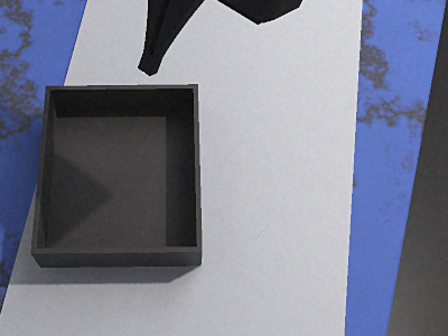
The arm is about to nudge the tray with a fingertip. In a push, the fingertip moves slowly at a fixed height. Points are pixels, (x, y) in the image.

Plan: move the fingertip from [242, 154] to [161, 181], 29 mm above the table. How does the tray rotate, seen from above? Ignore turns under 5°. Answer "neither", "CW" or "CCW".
CW
